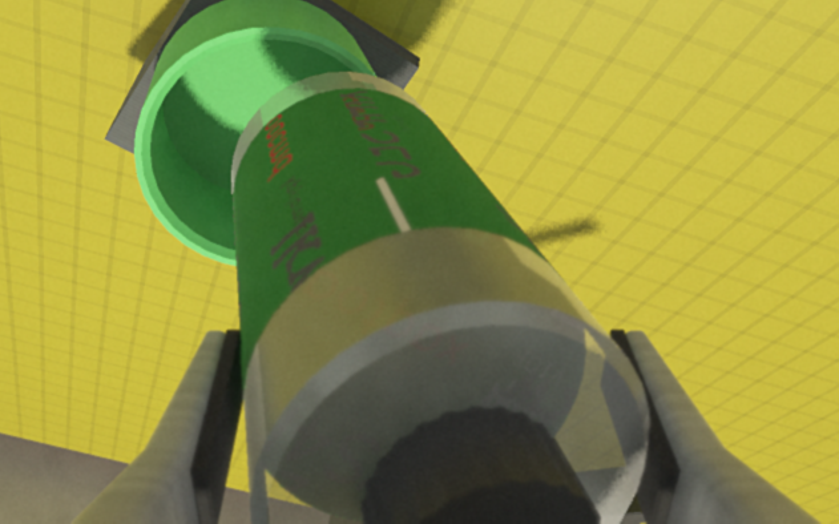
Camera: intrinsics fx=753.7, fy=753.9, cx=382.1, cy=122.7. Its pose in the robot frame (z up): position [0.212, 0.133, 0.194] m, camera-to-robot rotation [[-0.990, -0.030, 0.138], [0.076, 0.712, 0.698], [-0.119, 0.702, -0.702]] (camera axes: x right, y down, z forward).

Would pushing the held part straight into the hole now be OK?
Not yet. Shift the held part 16.5 mm to the left and 4.0 mm toward the viewer. Then guide it straight in.

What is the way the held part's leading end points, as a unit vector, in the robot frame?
[0.34, 0.39, -0.85]

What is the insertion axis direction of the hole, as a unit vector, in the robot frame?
[0.32, 0.37, -0.87]

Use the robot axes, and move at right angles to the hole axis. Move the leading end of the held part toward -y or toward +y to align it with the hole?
-y

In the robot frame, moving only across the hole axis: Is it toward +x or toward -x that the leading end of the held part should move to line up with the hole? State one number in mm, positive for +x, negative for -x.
16.0
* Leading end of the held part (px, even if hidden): (338, 171)
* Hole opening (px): (271, 155)
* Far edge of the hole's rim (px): (293, 254)
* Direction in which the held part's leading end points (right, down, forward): [-0.21, -0.33, 0.92]
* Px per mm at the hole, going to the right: 3.7
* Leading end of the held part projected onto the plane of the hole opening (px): (333, 155)
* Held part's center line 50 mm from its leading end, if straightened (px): (369, 273)
